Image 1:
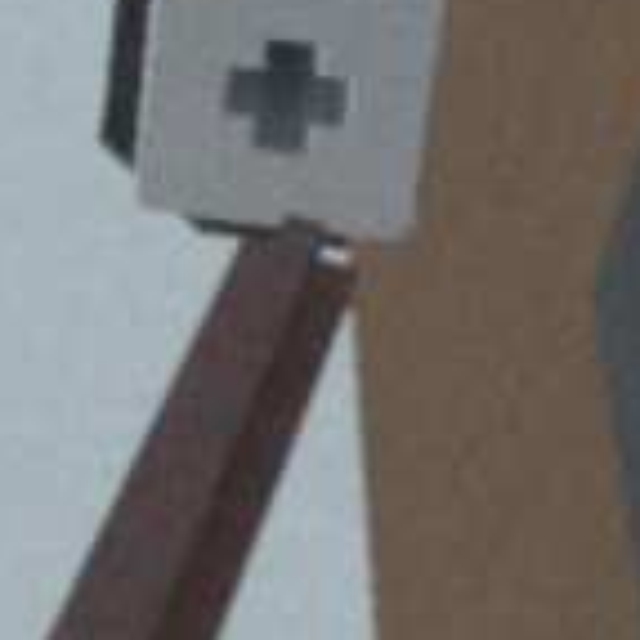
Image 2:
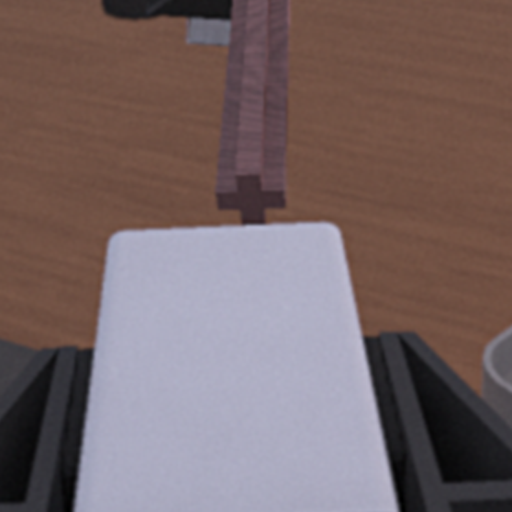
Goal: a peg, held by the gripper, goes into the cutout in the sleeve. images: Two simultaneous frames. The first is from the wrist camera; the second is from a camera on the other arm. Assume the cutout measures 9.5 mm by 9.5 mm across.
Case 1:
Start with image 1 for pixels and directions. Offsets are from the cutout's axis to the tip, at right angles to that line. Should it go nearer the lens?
Yes
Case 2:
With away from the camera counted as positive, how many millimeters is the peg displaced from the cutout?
3.4 mm
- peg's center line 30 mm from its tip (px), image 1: (190, 511)
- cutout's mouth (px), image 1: (288, 97)
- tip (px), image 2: (250, 200)
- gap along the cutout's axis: 23.8 mm
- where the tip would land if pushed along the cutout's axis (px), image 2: (261, 326)
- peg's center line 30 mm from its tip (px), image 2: (259, 48)
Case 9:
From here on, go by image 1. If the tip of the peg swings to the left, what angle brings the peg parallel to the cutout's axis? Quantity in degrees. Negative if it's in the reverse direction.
14
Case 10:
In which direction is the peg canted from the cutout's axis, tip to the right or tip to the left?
right
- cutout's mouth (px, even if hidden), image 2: (227, 324)
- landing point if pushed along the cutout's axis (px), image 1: (288, 136)
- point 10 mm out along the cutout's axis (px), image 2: (225, 265)
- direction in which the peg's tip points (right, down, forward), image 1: [0.34, -0.36, 0.87]
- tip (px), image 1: (296, 268)
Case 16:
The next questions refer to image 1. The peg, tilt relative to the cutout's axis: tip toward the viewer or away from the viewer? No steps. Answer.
toward
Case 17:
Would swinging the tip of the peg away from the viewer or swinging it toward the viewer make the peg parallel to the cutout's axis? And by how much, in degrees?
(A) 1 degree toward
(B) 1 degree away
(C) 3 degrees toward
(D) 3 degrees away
D
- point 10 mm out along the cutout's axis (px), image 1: (291, 147)
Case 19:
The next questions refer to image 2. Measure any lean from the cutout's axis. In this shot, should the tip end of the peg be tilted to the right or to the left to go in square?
It should be tilted to the right.
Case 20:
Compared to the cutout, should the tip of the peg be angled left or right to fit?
Right.
